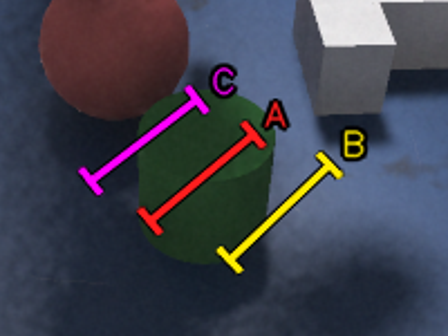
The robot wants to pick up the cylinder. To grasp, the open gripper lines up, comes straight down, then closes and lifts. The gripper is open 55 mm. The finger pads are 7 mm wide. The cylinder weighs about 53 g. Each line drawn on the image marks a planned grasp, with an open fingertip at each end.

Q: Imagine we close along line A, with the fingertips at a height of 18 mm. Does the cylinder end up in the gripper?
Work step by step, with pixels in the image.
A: Open fingertips: (150, 221) and (253, 134)
Way in: clear.
The fingers overlap it by 20 mm from their tips.
Width at the pads: 43 mm
Once gripped, the pads press on it head-on.
Weight: about 53 g
Center of mass: (204, 175), 1 mm horizontally from the middle of where it's gripped
The pads can hold that.
Answer: Yes.
